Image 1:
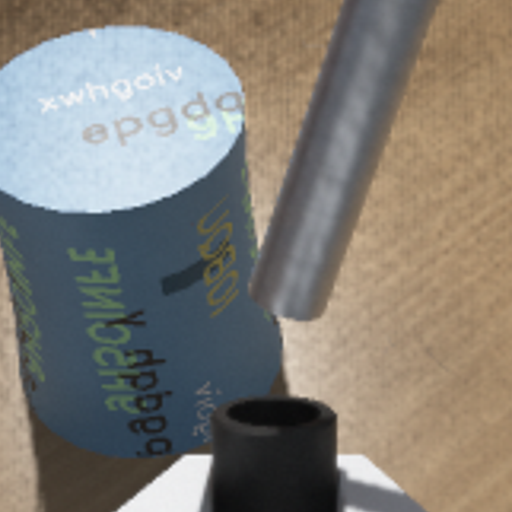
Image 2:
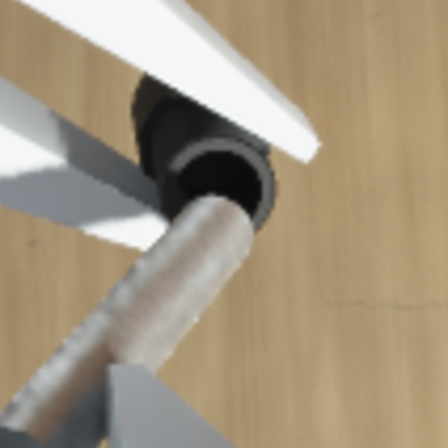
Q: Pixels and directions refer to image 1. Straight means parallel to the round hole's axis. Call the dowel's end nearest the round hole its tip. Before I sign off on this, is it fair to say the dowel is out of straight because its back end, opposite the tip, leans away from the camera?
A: No
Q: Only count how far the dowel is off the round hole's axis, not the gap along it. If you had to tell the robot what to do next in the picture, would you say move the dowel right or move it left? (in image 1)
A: I'd say move it left.
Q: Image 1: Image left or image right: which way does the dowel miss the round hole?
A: Image right
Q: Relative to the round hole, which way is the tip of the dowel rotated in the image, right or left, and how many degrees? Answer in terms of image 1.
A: Left, 17 degrees
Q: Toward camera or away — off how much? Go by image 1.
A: 0.8 mm toward the camera.
